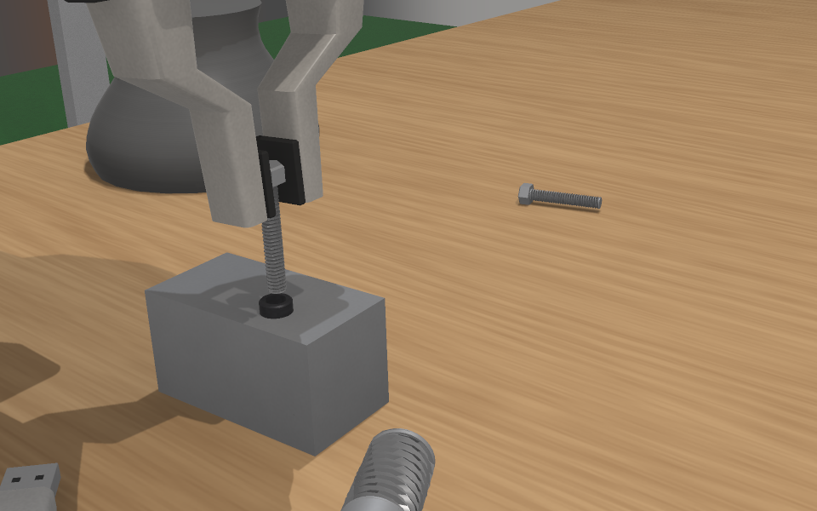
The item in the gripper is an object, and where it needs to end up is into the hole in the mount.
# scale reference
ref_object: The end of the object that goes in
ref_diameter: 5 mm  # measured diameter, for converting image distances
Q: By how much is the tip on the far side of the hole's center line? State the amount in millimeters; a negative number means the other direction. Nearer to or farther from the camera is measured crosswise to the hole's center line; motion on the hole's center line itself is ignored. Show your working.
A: Tip at (277, 290), hole at (275, 299)
Gap along the axis ≈ 2.9 mm
Pushed straight in, it lands at (278, 300)
Its miss has a component of 1.2 px nearer to the camera
Scale that way ≈ 1.66 px/mm
Offset = 1.2 / 1.66 = 0.7 mm
=> -0.7
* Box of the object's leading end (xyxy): [267, 286, 286, 294]
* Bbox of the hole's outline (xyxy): [264, 294, 286, 304]
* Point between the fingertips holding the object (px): (269, 207)
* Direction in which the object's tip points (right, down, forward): [0.03, 0.92, 0.40]
